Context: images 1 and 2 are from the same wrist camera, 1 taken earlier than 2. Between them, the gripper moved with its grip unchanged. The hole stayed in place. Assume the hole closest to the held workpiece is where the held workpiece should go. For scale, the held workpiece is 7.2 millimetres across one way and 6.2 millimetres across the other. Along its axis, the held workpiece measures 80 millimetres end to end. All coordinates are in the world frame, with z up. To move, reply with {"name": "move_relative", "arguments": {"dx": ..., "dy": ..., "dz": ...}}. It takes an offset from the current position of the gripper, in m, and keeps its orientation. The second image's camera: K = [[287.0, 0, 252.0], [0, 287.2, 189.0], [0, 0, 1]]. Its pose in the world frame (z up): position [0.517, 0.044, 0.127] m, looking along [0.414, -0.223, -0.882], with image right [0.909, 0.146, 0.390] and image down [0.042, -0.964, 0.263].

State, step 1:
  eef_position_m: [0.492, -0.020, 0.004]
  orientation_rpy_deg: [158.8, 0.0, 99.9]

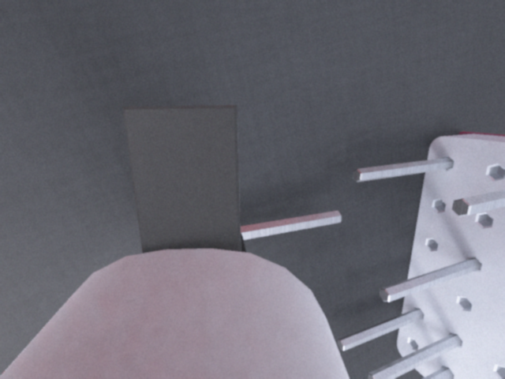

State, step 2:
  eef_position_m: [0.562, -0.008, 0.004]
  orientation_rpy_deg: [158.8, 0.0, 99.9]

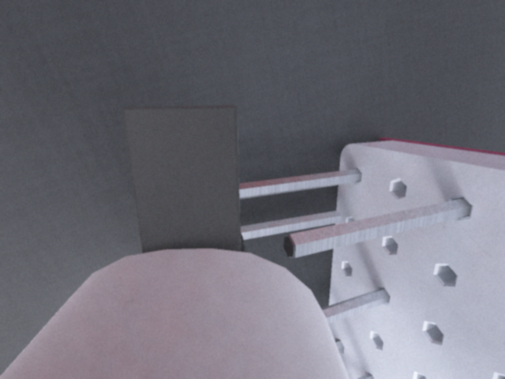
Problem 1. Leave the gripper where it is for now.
{"name": "move_relative", "arguments": {"dx": 0.000, "dy": 0.000, "dz": 0.000}}

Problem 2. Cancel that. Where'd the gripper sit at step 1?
[0.492, -0.020, 0.004]
